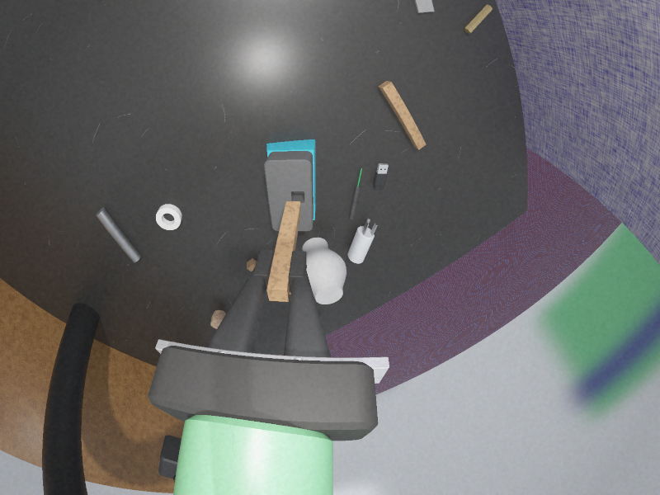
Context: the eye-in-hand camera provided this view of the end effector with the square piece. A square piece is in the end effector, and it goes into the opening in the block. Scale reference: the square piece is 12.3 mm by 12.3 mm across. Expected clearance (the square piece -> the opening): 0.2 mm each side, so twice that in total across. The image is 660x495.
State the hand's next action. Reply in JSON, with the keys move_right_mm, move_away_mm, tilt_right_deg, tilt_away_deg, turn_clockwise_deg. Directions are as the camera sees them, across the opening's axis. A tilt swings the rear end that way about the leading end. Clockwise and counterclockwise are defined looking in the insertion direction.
{"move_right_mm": 2.1, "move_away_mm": 9.7, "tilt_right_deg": 0, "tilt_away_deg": -2, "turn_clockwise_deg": -1}

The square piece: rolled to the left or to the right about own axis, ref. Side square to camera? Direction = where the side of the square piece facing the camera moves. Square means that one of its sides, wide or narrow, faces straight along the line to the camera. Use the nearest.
Left

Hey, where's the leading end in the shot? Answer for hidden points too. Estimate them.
(293, 207)

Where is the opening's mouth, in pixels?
(297, 197)

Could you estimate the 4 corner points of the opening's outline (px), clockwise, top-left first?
(291, 191), (304, 191), (304, 202), (291, 202)

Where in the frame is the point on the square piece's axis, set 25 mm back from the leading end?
(289, 226)

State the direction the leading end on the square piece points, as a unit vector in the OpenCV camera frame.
[0.01, -0.71, 0.70]

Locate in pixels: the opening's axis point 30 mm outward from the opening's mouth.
(294, 215)

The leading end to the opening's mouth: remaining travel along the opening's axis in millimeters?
32.6 mm
